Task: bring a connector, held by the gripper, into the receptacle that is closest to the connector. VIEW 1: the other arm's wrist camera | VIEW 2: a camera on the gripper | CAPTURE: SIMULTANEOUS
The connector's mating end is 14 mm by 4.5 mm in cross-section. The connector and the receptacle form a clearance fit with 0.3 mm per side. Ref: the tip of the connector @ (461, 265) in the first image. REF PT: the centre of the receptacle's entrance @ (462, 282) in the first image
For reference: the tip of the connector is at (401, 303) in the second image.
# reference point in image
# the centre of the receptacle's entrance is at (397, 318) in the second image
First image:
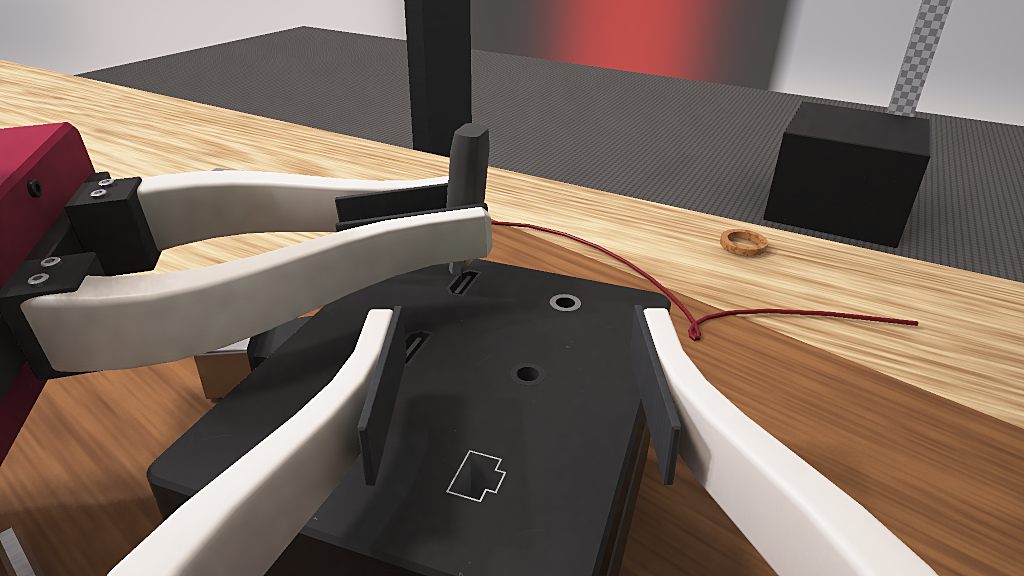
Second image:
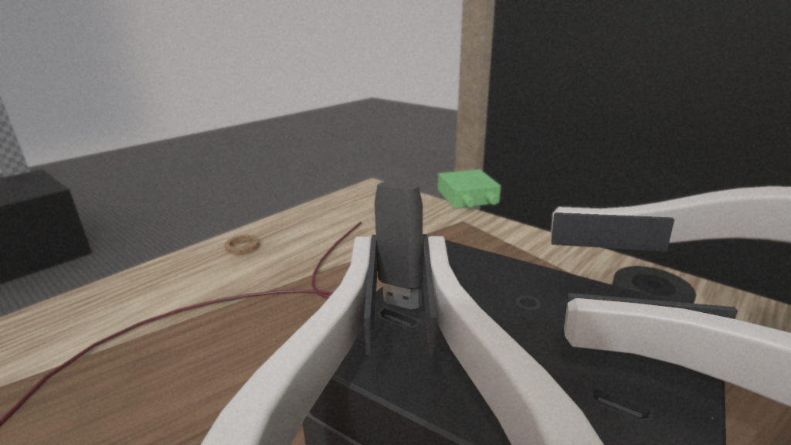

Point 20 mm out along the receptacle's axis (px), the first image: (461, 225)
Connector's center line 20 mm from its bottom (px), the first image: (465, 206)
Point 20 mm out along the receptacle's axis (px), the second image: (396, 271)
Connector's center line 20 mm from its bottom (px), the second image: (399, 251)
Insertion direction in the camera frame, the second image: [0.02, 0.90, 0.43]
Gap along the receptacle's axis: 6.9 mm
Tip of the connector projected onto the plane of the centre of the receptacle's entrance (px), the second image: (401, 319)
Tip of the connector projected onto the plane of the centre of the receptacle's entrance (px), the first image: (461, 284)
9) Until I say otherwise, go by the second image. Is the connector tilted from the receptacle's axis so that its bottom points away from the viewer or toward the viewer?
Toward
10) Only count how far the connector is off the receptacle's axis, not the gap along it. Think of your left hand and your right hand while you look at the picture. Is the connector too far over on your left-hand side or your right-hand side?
It's too far over on the right-hand side.
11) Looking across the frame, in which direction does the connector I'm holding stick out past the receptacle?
To the right.
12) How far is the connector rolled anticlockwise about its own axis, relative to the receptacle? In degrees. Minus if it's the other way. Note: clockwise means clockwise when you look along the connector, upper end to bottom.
4
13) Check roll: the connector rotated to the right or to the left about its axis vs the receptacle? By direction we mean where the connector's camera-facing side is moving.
Right
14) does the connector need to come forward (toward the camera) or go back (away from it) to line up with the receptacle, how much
back, 0.7 mm
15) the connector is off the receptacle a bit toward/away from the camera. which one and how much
toward, 0.7 mm
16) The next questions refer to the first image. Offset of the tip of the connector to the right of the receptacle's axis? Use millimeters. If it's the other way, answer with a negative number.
-0.5
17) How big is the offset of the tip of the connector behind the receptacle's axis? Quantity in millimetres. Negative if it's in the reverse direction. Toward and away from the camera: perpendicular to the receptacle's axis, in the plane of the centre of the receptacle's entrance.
-1.5
